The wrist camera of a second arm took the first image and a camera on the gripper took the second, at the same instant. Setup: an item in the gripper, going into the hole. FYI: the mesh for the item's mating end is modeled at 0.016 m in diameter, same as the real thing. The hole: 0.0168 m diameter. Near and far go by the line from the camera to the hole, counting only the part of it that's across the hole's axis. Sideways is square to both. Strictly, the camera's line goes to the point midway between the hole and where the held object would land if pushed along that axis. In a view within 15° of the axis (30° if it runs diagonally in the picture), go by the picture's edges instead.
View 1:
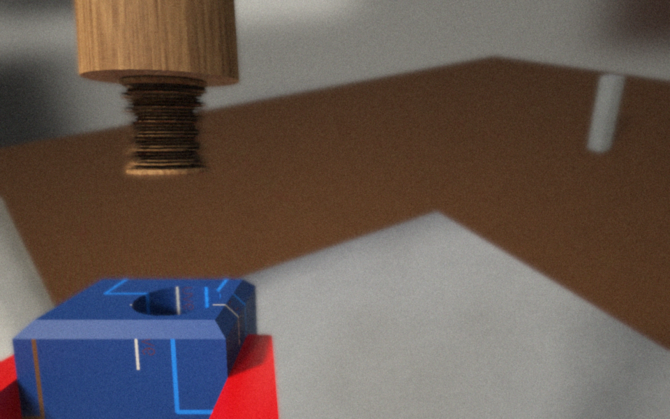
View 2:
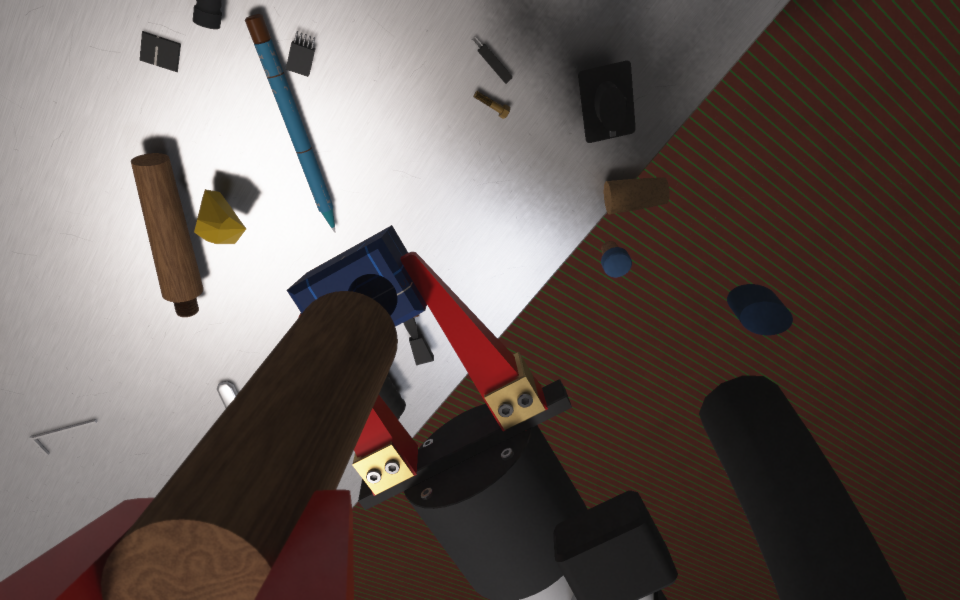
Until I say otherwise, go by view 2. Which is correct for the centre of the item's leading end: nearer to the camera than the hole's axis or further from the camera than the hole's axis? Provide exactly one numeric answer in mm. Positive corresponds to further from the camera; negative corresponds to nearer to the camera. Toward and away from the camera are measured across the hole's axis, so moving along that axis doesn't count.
0.0
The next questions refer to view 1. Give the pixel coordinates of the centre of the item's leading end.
[169, 173]
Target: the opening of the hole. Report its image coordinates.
[177, 299]
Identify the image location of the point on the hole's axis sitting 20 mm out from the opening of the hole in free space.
[171, 201]
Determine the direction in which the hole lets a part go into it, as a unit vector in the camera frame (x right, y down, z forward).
[0.00, 0.99, 0.16]
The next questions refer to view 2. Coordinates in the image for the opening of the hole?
[372, 298]
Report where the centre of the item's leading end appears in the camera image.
[358, 320]
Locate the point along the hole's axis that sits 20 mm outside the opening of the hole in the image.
[361, 315]
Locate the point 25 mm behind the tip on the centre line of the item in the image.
[341, 349]
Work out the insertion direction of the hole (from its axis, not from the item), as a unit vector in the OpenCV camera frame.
[-0.01, -0.27, 0.96]
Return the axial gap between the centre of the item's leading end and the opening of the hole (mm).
25.3 mm
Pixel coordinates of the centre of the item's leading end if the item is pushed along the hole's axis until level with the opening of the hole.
[372, 298]
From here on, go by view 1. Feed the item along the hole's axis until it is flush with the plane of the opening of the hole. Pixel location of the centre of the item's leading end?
[177, 299]
